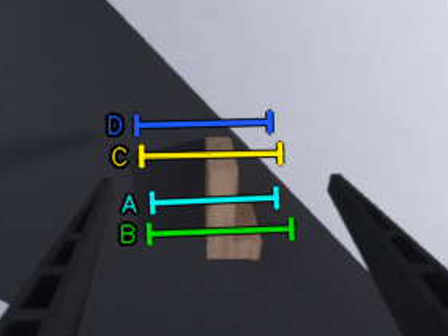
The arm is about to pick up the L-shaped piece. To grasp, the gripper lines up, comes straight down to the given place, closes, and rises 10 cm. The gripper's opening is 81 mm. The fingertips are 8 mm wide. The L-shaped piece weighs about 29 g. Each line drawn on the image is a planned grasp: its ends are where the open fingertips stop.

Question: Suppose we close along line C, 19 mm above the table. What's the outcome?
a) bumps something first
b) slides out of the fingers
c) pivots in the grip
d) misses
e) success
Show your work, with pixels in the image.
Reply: Open fingertips: [141, 156] and [280, 153]
Way in: clear.
The fingers overlap it by 16 mm from their tips.
Width at the pads: 15 mm
Once gripped, the pads press on it head-on.
Weight: about 29 g
Center of mass: [223, 204], 40 mm horizontally from the middle of where it's gripped
The pads can hold that.
Answer: e
